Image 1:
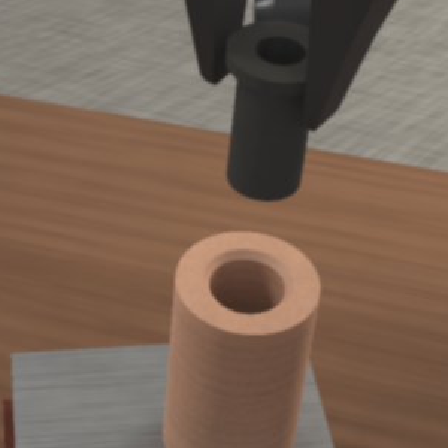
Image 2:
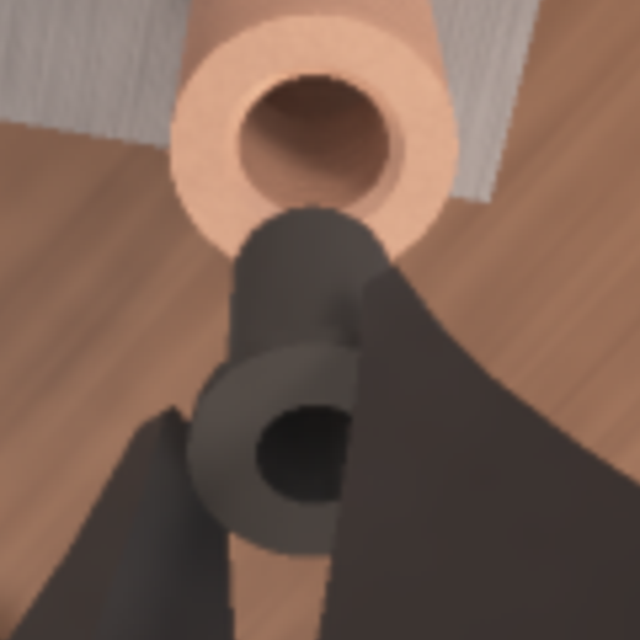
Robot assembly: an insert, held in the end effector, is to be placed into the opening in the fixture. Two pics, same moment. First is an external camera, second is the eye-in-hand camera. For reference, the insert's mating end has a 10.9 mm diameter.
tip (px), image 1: [263, 176]
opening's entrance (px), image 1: [247, 281]
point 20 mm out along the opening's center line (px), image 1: [260, 182]
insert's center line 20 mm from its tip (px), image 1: [278, 64]
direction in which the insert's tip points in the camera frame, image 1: [-0.07, 0.78, 0.62]
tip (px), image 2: [311, 278]
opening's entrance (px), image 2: [313, 151]
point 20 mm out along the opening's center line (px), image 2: [316, 266]
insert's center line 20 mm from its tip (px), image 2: [314, 435]
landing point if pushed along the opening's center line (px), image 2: [309, 154]
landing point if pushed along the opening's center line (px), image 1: [250, 282]
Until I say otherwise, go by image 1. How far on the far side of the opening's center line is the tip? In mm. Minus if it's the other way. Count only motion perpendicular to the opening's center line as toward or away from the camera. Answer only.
0
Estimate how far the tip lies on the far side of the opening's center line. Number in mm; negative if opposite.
0
